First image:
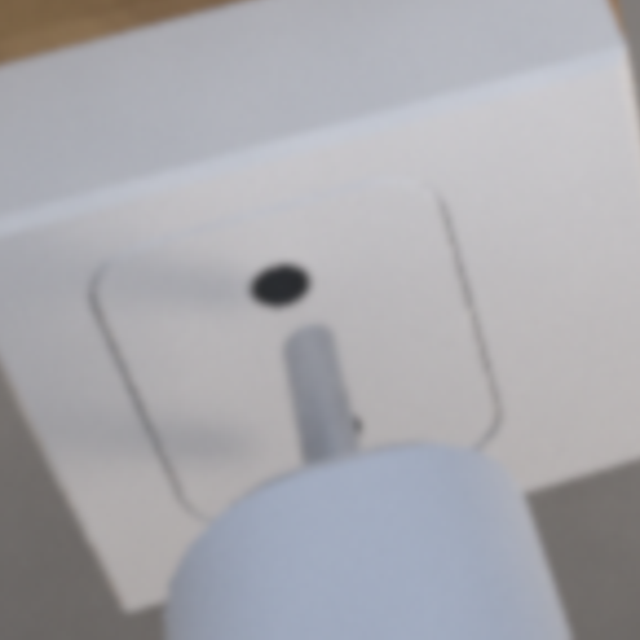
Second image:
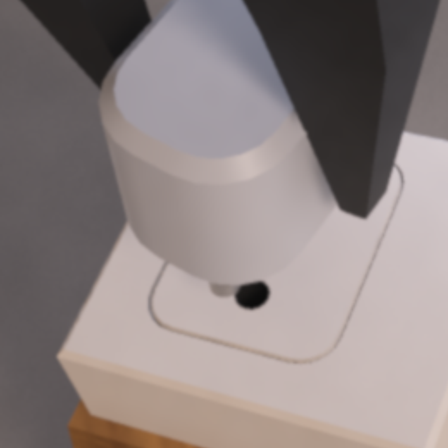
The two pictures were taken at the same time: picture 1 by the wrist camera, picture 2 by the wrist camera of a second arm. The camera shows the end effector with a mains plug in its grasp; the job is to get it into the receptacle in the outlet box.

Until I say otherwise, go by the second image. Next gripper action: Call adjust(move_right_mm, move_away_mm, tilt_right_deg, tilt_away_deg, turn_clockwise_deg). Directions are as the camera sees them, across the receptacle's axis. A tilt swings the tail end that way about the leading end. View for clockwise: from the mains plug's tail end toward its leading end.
adjust(1.7, 1.6, -6, 3, -12)
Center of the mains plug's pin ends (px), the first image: (311, 423)
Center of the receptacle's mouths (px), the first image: (307, 361)
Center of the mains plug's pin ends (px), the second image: (263, 236)
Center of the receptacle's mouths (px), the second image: (276, 240)
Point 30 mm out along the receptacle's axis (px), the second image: (236, 111)
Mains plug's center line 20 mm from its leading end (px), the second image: (252, 154)
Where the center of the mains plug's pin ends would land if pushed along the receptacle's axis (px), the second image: (268, 252)
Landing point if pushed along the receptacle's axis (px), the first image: (308, 379)
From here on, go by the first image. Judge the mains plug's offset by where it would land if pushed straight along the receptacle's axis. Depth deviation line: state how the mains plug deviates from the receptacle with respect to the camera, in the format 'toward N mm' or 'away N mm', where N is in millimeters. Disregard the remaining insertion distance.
away 2.3 mm
